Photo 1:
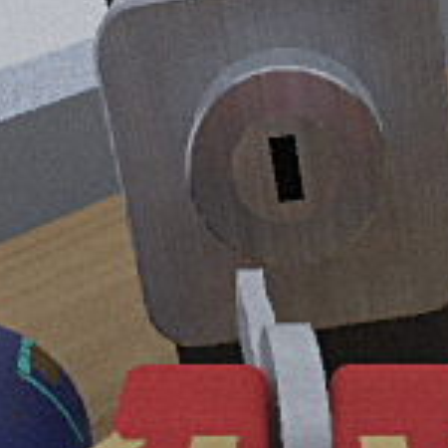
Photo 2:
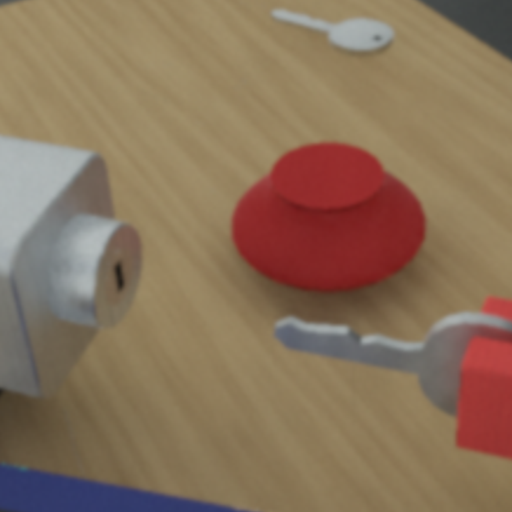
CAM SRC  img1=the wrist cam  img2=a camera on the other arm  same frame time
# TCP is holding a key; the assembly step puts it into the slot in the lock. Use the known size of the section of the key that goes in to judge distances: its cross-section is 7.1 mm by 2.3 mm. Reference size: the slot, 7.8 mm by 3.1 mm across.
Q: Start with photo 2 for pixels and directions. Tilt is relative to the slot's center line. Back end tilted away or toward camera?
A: away

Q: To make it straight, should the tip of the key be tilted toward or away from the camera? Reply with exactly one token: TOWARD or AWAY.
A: AWAY

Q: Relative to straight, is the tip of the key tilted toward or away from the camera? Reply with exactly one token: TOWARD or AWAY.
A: TOWARD

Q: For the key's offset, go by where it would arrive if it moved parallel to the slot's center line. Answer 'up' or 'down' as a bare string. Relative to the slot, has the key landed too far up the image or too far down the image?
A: down

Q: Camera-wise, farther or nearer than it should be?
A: Nearer

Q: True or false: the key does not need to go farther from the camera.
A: False
